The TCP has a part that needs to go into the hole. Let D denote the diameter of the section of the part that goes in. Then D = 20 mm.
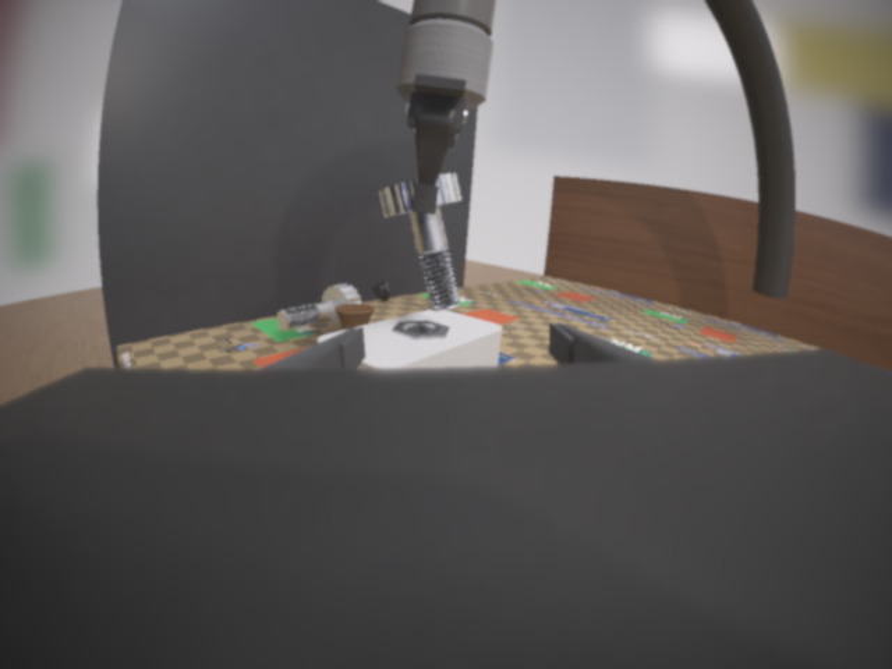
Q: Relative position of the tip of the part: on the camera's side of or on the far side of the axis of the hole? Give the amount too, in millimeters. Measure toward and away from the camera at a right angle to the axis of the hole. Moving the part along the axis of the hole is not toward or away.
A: Unclear from this view: somewhere between 12.0 mm to the camera's side and 1.0 mm to the far side. A closer look or another angle would help.
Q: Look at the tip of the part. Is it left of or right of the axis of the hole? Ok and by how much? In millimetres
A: right, 14.5 mm
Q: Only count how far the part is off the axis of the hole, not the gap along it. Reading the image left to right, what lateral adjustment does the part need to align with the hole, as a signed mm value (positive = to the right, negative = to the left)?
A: -14.5 mm
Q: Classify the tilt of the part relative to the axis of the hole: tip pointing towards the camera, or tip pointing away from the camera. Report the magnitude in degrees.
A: towards, 1 degree
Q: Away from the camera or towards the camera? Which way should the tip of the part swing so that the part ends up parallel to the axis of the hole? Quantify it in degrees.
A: away, 1 degree
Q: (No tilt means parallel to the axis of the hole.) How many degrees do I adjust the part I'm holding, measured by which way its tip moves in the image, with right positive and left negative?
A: -17°
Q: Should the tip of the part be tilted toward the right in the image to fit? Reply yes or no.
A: no
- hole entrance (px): (421, 328)
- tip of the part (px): (445, 306)
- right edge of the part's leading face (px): (459, 304)
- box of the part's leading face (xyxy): [431, 302, 459, 311]
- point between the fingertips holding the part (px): (424, 209)
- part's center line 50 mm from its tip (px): (428, 229)
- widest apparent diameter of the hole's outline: 31 px
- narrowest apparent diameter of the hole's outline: 9 px
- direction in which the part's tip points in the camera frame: [0.21, 0.93, 0.29]
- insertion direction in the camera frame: [-0.07, 0.95, 0.30]
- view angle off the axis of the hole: 73 degrees
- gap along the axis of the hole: 15.6 mm
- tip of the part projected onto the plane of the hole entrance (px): (443, 330)
